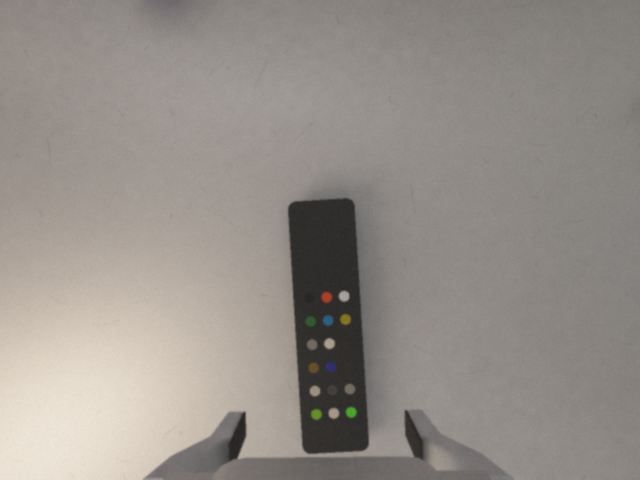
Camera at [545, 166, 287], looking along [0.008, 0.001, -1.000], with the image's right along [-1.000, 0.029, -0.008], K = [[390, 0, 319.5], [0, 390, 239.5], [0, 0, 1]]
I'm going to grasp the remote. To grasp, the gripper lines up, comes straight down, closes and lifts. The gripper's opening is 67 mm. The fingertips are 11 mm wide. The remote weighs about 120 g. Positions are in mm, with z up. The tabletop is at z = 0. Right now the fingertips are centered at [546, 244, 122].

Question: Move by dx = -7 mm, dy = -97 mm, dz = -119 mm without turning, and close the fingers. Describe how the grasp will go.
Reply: It's held firmly, and lifts cleanly.

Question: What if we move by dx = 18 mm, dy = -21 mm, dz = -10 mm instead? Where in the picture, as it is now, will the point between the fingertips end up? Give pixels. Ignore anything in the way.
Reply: [282, 367]

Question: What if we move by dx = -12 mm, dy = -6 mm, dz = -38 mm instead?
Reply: [346, 376]

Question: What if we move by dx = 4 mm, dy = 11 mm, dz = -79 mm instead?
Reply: [318, 382]

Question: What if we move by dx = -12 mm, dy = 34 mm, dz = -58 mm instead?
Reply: [348, 434]

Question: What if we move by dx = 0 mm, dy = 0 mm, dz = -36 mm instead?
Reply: [324, 390]

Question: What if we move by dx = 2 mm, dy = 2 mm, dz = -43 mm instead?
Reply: [321, 388]
